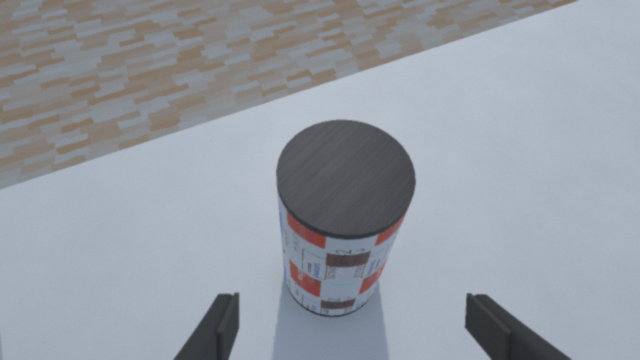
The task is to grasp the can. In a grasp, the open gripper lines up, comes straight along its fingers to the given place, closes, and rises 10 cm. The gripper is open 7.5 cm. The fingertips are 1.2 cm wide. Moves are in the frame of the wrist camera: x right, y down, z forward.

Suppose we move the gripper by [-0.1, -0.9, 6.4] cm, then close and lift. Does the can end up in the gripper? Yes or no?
No

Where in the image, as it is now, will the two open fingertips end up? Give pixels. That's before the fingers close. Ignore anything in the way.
[263, 250] and [418, 251]

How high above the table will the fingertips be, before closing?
9.8 cm
